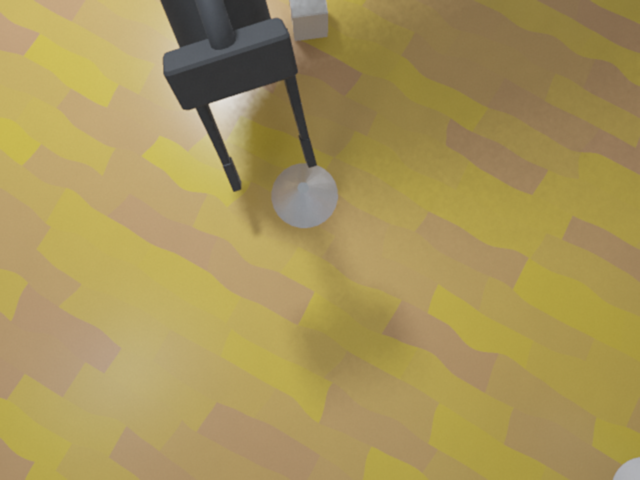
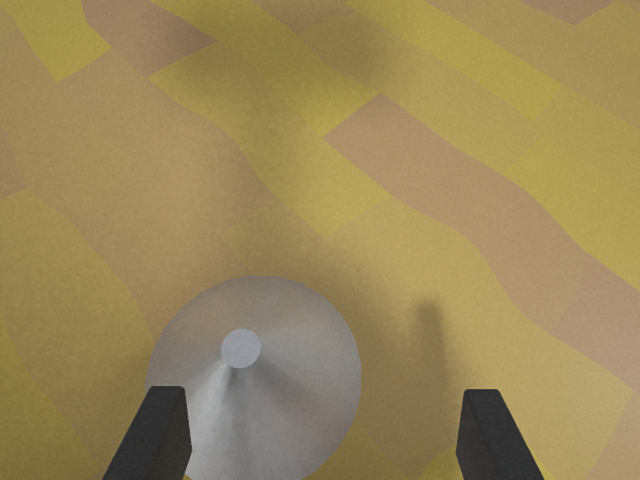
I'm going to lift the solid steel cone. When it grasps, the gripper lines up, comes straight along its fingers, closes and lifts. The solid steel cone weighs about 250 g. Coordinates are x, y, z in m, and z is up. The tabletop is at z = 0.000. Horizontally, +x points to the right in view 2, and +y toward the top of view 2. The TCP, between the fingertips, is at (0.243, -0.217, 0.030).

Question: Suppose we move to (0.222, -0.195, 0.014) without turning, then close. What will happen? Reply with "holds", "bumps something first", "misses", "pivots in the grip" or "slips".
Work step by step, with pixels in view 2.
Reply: Open fingertips: (136, 344) and (355, 346)
Their height above the table: 0.014 m
Way in: clear.
The fingers overlap it by 0.016 m from their tips.
They meet a corner or a slope.
That's too steep for friction to hold.
Answer: slips

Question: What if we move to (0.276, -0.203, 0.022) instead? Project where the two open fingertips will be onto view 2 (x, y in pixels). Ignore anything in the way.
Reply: (333, 367) and (574, 369)

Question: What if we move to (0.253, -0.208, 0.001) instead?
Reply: (249, 402) and (462, 404)

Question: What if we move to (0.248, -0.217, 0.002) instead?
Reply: (231, 435) and (450, 437)

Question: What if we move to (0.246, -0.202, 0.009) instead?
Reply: (224, 374) and (441, 376)

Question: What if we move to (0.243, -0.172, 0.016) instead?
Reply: (220, 265) and (425, 267)
